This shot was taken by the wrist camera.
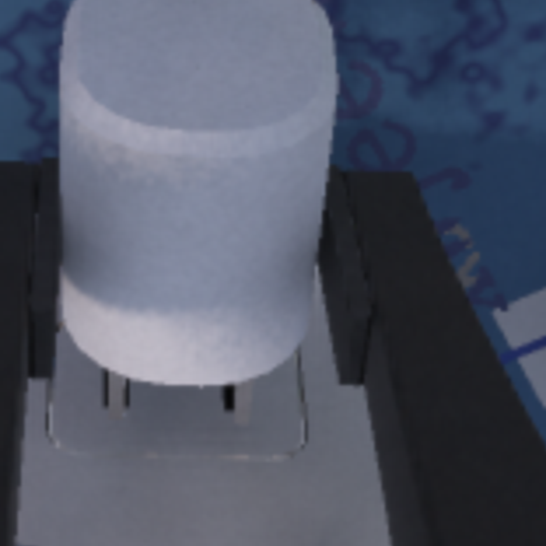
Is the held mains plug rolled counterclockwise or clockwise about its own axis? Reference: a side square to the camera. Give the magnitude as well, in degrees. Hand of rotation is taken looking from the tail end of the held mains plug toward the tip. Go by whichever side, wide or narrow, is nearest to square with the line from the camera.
2° counterclockwise
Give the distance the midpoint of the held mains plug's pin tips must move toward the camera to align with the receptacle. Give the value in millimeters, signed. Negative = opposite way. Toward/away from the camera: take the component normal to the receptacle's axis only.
-6.4
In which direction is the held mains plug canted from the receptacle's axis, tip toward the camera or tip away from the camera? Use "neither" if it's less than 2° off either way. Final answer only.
away
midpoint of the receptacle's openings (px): (176, 384)
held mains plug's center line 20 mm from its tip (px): (187, 258)
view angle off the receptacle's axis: 46°
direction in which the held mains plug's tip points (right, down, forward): [0.01, 0.74, 0.68]
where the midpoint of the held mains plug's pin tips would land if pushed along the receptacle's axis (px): (177, 427)
